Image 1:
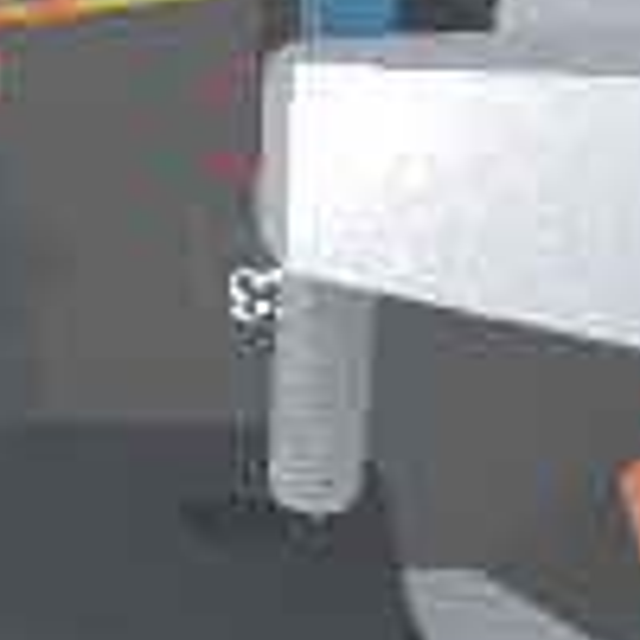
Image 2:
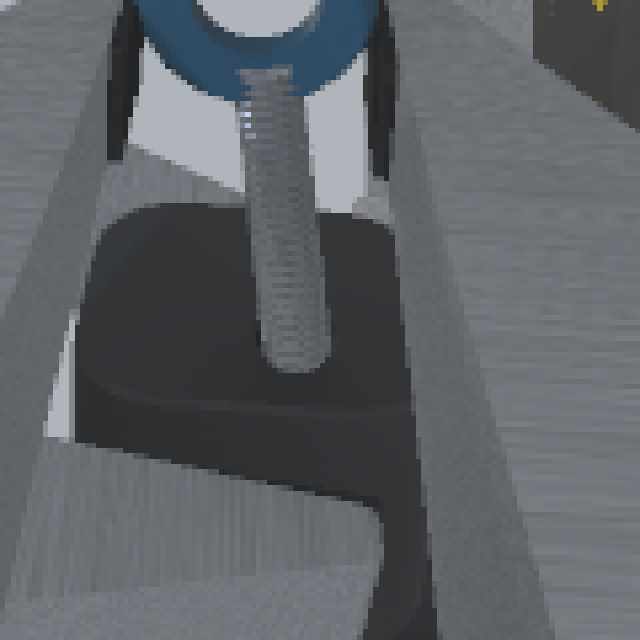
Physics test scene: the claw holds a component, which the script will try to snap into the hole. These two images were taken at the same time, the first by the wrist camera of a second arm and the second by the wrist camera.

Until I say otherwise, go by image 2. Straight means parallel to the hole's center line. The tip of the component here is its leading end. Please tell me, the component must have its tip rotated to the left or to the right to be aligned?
To the left.

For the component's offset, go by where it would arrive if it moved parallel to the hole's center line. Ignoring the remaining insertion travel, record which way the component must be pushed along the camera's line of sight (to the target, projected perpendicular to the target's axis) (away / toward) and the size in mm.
Away, 4.7 mm

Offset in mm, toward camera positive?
4.7 mm

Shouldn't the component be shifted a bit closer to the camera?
No
